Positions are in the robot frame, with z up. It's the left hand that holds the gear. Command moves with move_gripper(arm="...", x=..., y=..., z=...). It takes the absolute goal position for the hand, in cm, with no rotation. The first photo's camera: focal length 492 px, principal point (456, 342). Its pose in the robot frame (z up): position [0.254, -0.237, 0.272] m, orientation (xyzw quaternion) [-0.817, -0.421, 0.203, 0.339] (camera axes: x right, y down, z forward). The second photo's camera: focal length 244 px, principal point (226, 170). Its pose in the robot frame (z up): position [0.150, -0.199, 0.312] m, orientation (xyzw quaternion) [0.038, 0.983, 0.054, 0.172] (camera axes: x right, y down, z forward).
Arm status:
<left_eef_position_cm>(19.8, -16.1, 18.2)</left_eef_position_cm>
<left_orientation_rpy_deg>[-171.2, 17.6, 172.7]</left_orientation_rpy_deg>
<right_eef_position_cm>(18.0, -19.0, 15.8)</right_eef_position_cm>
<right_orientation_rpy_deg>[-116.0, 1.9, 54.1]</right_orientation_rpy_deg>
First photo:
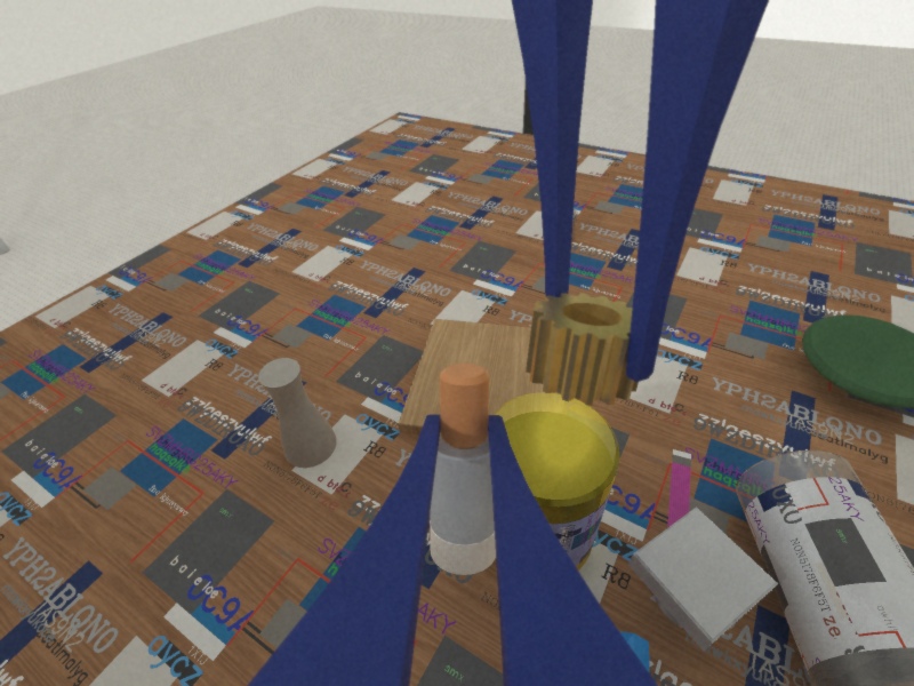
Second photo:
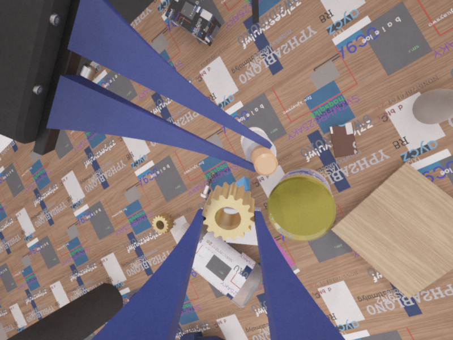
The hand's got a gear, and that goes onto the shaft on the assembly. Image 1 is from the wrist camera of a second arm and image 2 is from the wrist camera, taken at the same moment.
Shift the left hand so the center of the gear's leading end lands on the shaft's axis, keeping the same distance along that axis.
move_gripper(arm="left", x=17.5, y=-18.1, z=18.0)
